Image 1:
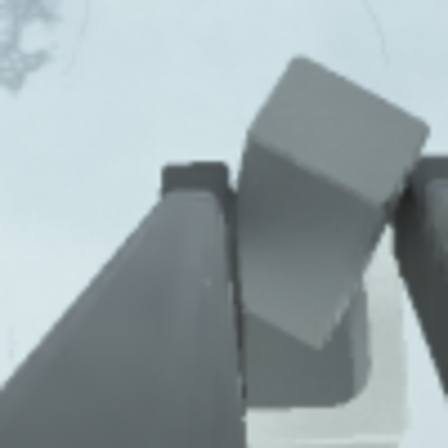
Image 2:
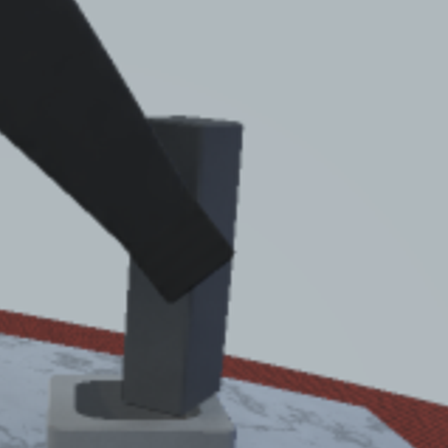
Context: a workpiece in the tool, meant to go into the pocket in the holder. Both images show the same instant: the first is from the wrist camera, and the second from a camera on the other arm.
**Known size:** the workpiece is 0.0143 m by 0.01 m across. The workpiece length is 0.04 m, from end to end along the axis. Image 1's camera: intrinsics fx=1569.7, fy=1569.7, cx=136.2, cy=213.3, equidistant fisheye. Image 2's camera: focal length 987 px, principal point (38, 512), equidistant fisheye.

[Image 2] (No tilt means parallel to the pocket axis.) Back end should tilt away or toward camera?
away
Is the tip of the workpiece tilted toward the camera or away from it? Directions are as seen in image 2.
away
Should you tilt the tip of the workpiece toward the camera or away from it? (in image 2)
toward
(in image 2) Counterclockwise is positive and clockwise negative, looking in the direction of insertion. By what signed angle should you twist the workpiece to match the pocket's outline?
+31.7°
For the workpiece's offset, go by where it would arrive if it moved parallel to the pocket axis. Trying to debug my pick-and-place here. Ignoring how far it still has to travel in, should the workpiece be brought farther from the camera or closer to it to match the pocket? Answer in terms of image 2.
Farther
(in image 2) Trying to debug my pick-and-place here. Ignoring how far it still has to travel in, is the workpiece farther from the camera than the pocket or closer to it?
Closer
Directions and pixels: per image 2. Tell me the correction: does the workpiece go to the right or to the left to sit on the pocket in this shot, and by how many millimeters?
To the left, 5.3 millimeters
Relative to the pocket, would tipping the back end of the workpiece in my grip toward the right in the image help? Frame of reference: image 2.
No
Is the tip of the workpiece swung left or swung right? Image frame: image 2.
It's swung left.
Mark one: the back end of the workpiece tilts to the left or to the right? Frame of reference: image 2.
right
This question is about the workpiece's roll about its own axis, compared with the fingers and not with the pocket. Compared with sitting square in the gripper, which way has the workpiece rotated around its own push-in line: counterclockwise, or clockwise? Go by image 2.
It has rotated clockwise, by 31.6 degrees.
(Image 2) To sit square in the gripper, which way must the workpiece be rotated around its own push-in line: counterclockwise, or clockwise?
It must be rotated counterclockwise, by 31.6 degrees.
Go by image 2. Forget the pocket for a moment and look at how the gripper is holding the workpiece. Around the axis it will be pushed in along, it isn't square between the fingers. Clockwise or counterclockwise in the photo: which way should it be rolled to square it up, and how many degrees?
counterclockwise, 31.6 degrees
